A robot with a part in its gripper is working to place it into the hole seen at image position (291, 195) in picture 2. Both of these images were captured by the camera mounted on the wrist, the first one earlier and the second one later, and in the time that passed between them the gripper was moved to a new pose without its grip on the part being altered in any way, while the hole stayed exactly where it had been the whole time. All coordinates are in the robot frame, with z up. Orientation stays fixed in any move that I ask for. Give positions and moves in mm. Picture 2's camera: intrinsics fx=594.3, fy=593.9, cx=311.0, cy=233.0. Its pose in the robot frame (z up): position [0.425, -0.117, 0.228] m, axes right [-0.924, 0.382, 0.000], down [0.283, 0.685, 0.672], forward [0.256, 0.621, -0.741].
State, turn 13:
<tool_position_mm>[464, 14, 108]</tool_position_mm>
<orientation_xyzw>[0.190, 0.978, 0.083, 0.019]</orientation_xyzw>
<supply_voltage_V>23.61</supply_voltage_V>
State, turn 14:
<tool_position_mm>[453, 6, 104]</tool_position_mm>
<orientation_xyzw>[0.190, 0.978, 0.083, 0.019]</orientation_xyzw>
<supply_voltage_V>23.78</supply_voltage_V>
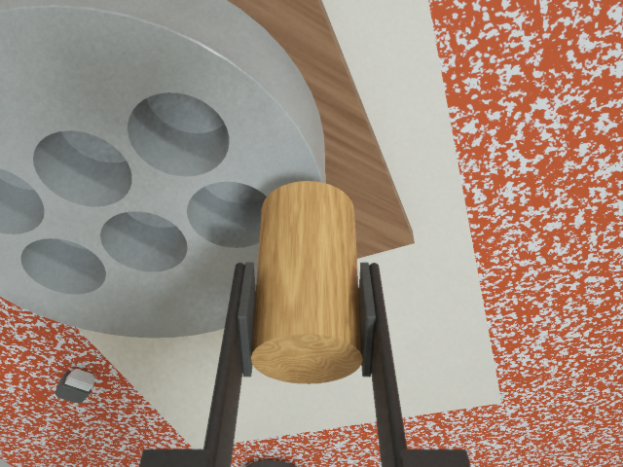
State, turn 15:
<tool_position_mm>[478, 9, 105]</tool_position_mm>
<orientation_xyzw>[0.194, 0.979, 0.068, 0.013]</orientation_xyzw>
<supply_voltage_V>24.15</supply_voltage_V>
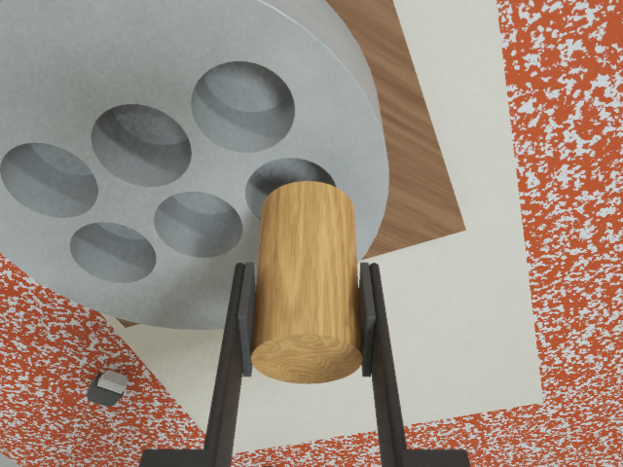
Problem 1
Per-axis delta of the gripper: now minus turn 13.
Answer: [14, -5, -3]
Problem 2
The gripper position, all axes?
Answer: [478, 9, 105]
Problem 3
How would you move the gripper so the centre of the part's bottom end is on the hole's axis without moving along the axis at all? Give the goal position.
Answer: [485, 10, 105]
